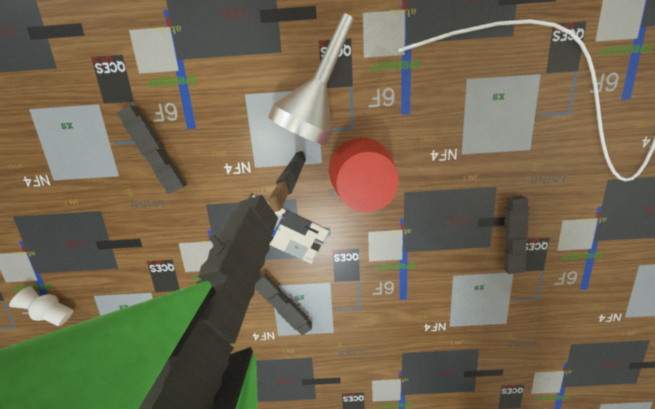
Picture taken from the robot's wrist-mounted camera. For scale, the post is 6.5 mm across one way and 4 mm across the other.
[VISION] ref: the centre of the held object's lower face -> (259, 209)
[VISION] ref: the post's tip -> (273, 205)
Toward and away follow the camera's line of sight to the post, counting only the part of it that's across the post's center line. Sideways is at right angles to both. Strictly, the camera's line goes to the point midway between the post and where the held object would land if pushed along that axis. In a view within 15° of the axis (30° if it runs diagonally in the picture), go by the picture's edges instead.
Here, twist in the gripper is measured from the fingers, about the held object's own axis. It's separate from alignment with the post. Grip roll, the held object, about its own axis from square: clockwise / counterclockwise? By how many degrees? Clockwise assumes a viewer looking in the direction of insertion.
2° clockwise
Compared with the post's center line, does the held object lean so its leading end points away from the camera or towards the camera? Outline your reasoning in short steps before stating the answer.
If it were straight, the held object would be seen about 22° from end-on
It's seen about 44° from end-on
Its tail end leans 44 - 22 = 22° away from the camera, so its leading end points towards the camera
So: towards
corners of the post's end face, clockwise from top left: (268, 200), (275, 198), (279, 210), (272, 212)
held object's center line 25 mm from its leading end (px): (238, 257)
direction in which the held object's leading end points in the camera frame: [0.11, -0.62, 0.78]
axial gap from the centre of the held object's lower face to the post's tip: 10.1 mm
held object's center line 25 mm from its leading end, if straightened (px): (242, 234)
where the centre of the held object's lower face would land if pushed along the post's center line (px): (264, 202)
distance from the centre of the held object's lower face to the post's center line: 4.2 mm
